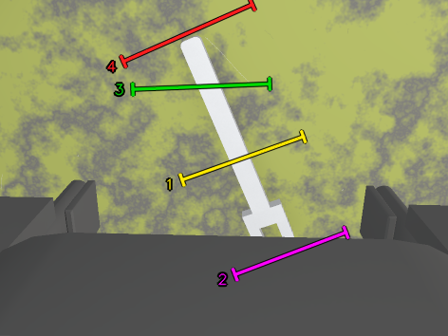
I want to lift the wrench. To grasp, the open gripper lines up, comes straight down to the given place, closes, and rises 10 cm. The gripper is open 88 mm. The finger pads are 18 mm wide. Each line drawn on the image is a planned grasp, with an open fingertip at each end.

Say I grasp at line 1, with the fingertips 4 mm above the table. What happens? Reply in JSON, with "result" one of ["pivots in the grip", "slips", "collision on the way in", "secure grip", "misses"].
{"result": "secure grip"}
